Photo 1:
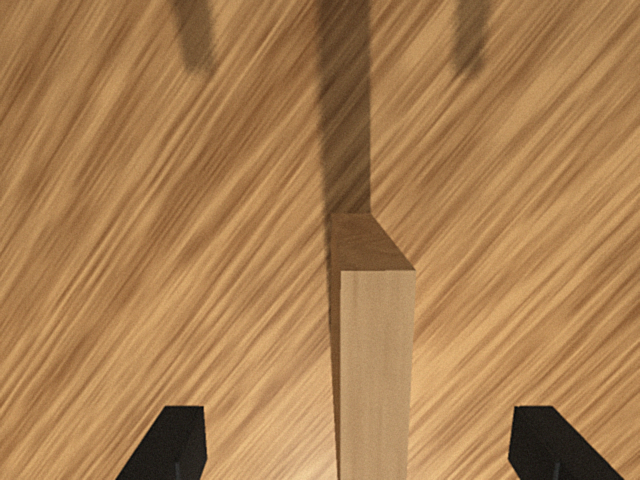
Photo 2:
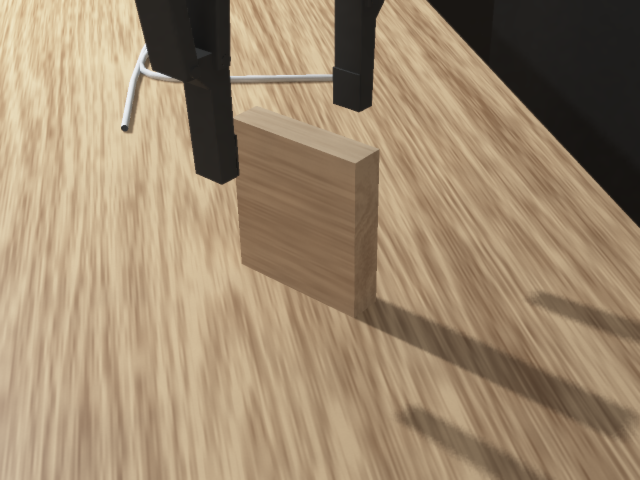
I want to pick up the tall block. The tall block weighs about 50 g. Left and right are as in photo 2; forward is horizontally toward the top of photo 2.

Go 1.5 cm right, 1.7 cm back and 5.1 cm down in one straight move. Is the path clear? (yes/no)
yes
